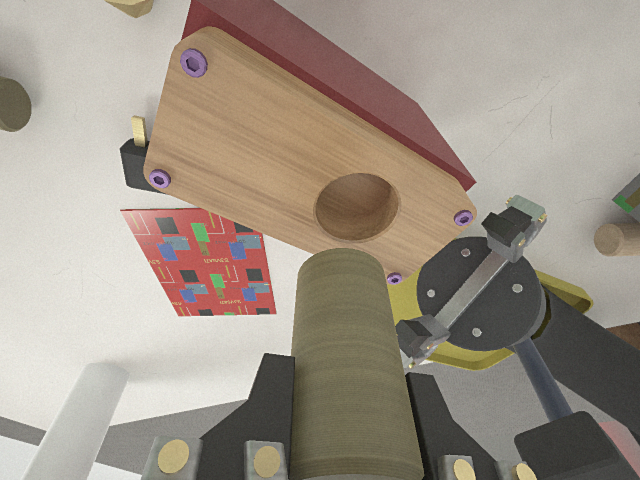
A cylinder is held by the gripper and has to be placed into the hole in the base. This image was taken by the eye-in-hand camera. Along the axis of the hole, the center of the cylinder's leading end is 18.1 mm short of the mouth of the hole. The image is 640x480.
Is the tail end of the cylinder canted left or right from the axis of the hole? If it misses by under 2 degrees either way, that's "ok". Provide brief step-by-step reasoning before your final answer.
Leading end at (340,275)
50 mm back along its center line: (350,448)
If it were straight, that would be at (356,448)
The difference has a component of 5.9 px left
At about 4.62 px/mm, that's 5.9 / 4.62 = 1.3 mm
Its tail end leans asin(1.3 / 50) = 1° that way, so its leading end points right
Answer: ok

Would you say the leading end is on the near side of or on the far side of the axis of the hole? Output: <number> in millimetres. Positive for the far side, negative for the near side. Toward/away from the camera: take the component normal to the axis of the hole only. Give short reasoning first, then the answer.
Leading end at (340,275), hole at (356,211)
Gap along the axis ≈ 18.1 mm
Pushed straight in, it lands at (337,239)
Its miss has a component of 25.2 px to the far side
Scale that way ≈ 2.1 px/mm
Offset = 25.2 / 2.1 = 12.0 mm
Answer: 12.0

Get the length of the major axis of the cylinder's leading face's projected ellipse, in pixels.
74 px

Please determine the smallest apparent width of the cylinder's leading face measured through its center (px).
50 px

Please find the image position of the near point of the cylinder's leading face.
(336,248)

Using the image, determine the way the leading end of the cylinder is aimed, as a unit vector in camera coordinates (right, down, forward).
[0.01, -0.66, 0.75]
